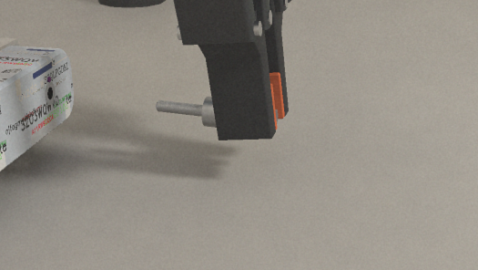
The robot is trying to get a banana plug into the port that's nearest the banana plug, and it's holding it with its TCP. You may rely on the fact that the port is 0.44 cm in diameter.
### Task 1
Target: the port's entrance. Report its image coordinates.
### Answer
(50, 93)
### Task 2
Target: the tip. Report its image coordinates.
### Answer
(157, 105)
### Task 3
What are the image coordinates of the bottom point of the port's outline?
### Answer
(49, 99)
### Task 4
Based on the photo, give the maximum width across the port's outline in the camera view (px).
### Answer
13
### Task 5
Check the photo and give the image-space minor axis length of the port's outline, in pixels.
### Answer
5
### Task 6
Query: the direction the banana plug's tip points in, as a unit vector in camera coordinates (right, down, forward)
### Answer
[-0.98, -0.12, 0.18]
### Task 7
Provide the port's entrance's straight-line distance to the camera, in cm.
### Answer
33.6 cm
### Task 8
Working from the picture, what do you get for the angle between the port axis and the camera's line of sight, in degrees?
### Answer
65
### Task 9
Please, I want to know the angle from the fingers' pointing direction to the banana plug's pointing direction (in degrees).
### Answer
97
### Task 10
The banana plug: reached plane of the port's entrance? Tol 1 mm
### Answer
no
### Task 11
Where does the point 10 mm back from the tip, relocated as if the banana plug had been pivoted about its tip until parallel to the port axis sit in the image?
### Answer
(185, 107)
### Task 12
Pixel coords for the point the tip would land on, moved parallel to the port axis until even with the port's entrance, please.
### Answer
(55, 98)
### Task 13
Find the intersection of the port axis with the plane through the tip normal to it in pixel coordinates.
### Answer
(153, 100)
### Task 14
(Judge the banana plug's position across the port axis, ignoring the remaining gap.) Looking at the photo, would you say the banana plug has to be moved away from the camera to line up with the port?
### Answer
No
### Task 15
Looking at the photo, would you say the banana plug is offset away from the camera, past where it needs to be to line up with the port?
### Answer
Yes
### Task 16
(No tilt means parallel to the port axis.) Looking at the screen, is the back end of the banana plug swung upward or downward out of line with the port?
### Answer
downward
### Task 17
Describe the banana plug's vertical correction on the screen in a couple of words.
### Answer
Move it up
